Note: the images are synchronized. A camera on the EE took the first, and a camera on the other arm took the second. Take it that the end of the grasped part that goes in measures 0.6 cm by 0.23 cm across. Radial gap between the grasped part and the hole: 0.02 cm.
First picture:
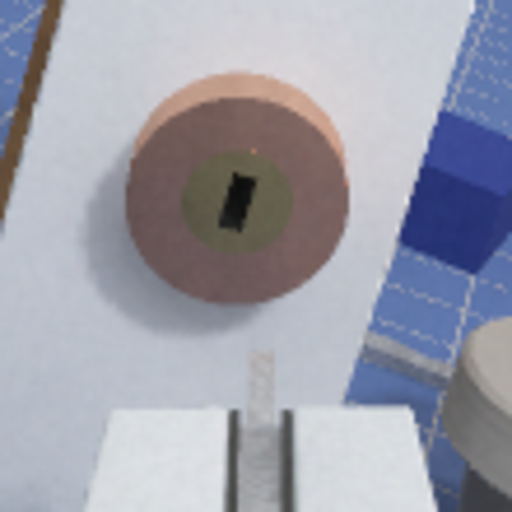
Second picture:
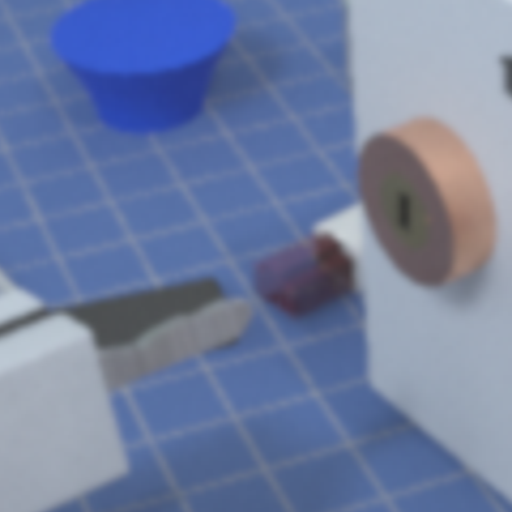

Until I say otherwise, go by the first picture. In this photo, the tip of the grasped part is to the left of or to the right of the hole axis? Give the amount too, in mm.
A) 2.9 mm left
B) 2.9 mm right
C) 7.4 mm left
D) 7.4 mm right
B

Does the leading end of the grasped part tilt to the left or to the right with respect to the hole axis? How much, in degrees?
0.0°

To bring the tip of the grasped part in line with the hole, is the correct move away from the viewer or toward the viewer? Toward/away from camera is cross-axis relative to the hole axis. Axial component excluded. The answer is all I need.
toward

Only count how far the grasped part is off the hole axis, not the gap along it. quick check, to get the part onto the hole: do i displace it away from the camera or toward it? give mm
toward the camera, 2.9 mm
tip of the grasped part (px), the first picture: [261, 359]
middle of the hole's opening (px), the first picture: [237, 202]
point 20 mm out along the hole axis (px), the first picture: [233, 285]
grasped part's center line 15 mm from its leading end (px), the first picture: [260, 444]
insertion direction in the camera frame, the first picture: [-0.06, -0.23, 0.97]
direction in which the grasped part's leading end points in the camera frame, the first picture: [-0.06, -0.23, 0.97]
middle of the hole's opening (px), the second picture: [404, 211]
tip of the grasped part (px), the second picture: [248, 306]
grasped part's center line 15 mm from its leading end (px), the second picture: [154, 346]
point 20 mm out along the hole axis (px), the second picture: [289, 259]
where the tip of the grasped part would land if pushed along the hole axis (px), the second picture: [419, 233]
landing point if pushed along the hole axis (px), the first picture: [263, 227]

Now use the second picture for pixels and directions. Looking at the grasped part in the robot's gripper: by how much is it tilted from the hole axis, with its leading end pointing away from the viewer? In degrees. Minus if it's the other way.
0.0
